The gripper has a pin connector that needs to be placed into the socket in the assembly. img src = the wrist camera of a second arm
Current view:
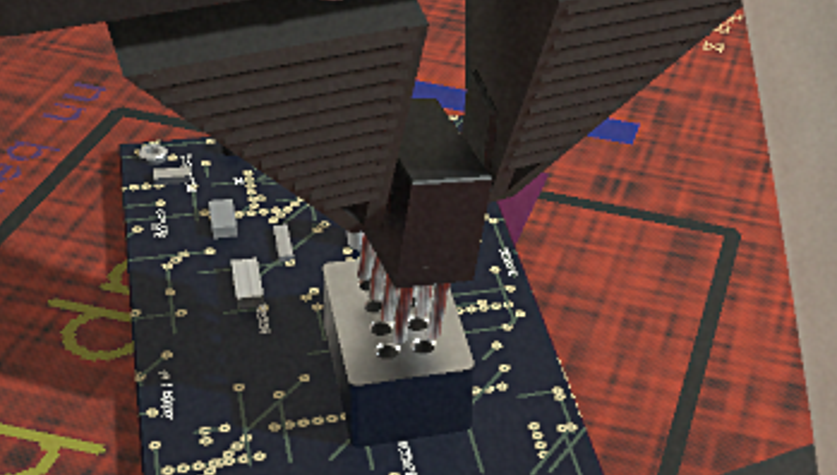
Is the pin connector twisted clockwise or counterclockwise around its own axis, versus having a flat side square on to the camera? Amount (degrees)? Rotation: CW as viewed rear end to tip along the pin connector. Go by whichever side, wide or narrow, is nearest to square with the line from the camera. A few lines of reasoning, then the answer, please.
Across its tip, its midline runs from x=375, y=307 to x=420, y=302
Square to the camera, that would run from x=373, y=301 to x=422, y=308
So it's rolled about 24° counterclockwise
=> 24° counterclockwise
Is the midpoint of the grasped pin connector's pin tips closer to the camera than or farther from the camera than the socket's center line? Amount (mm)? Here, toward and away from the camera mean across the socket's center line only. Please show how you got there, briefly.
Tip at x=398, y=304, socket at x=396, y=314
Gap along the axis ≈ 3.2 mm
Pushed straight in, it lands at x=398, y=321
Its miss has a component of 7.6 px closer to the camera
Scale that way ≈ 4.47 px/mm
Offset = 7.6 / 4.47 = 1.7 mm
=> 1.7 mm closer
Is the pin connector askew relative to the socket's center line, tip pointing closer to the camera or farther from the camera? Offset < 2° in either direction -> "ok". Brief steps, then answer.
Tip at x=398, y=304
20 mm back along its center line: x=416, y=188
If it were straight, that would be at x=397, y=192
The difference has a component of 5.0 px farther from the camera
At about 4.27 px/mm, that's 5.0 / 4.27 = 1.2 mm
Its rear end leans asin(1.2 / 20) = 3° that way, so its tip points closer to the camera
=> closer
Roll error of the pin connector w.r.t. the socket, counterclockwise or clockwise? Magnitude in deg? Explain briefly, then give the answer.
Across its tip, its midline runs from x=375, y=307 to x=420, y=302
Matched to the socket, that would run from x=374, y=305 to x=421, y=304
So it's rolled about 9° counterclockwise
=> 9° counterclockwise
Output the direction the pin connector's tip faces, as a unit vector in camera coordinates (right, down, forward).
[-0.24, 0.83, 0.50]
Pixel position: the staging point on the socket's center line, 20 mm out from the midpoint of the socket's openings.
x=395, y=203
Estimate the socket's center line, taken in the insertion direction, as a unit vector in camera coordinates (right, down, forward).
[-0.13, 0.80, 0.58]
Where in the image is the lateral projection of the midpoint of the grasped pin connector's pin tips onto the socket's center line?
x=396, y=297
